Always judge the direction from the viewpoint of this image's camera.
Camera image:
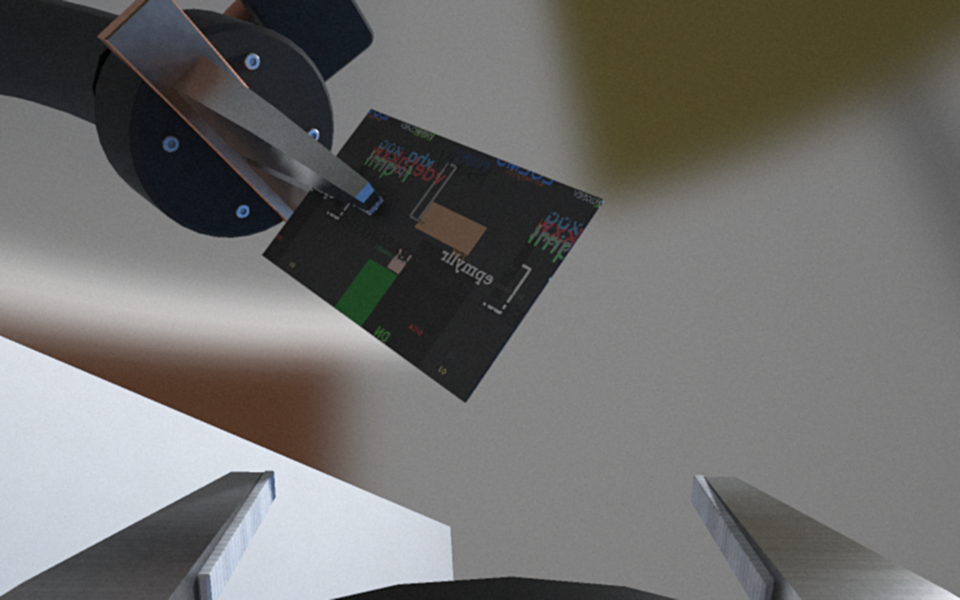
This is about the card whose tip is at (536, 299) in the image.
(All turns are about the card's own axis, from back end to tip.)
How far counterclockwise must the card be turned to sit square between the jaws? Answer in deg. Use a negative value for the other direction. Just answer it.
-7
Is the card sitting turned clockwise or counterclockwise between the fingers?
counterclockwise
